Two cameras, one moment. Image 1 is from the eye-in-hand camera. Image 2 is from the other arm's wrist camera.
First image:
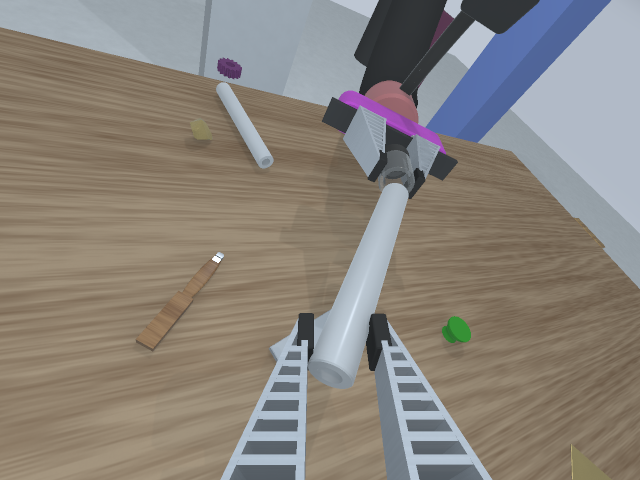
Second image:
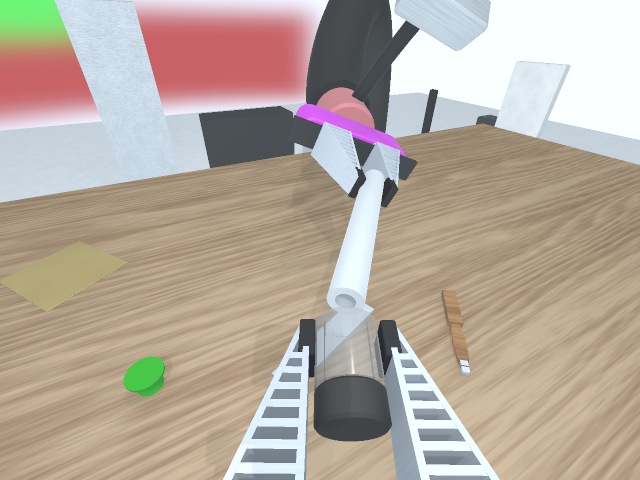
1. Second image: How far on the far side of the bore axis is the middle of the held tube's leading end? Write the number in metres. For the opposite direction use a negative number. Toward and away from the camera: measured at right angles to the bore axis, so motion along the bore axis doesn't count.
0.002
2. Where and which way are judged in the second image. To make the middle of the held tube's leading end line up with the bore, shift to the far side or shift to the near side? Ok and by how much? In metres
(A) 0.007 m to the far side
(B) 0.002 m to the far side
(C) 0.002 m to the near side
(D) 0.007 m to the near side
C
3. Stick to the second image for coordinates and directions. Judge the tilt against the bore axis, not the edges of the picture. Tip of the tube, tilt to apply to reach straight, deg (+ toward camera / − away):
-6°
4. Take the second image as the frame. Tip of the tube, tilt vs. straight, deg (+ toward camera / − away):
6°
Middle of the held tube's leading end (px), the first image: (395, 194)
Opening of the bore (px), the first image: (396, 183)
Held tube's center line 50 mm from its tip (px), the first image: (380, 235)
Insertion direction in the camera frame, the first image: [0.12, -0.65, 0.75]
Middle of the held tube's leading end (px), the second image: (345, 301)
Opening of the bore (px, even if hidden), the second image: (345, 324)
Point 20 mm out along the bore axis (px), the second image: (343, 288)
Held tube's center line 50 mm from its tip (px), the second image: (359, 241)
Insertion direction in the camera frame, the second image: [0.00, 0.66, -0.75]
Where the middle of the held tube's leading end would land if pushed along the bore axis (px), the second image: (347, 326)
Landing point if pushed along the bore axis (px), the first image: (393, 184)
